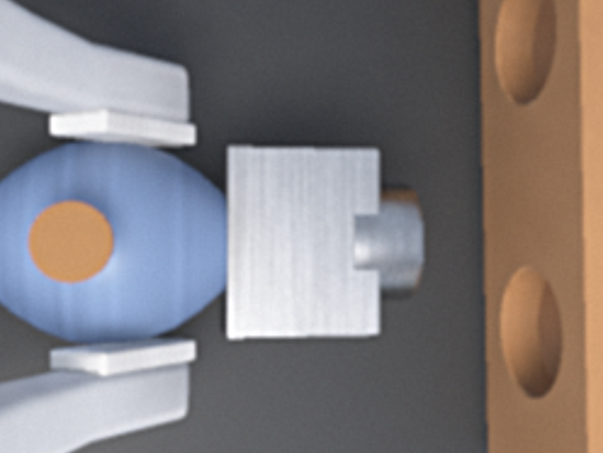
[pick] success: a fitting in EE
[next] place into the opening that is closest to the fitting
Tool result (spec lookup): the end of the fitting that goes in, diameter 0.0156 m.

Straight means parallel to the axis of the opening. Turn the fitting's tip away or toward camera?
away
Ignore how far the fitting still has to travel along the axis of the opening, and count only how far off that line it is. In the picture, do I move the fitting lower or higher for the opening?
Move it lower in the picture.
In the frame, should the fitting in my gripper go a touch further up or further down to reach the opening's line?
down
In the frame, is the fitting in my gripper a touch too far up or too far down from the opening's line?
up
